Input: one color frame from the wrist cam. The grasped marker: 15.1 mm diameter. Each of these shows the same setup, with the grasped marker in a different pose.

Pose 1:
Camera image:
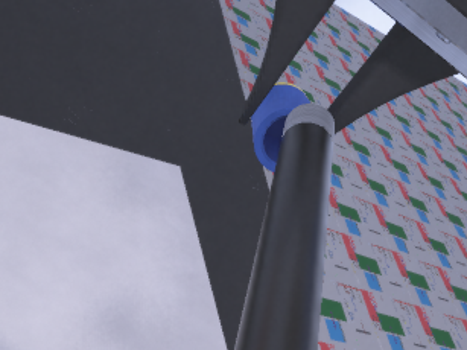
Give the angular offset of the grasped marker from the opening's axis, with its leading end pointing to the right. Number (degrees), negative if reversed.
12.3

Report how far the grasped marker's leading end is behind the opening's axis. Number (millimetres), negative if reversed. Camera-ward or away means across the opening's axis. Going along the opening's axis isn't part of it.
-4

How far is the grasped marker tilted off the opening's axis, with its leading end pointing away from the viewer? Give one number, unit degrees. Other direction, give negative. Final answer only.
-4.9
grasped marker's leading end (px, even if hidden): [309, 125]
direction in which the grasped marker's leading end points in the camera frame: [0.15, -0.63, 0.76]

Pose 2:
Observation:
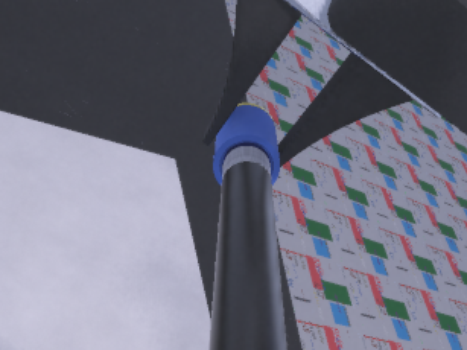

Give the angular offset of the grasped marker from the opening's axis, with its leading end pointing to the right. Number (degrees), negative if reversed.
0.0

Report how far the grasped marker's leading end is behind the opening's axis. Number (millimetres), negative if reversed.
0

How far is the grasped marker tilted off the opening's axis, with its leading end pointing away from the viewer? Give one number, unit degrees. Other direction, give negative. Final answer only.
0.0
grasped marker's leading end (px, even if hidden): [246, 166]
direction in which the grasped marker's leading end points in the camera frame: [0.00, -0.55, 0.84]
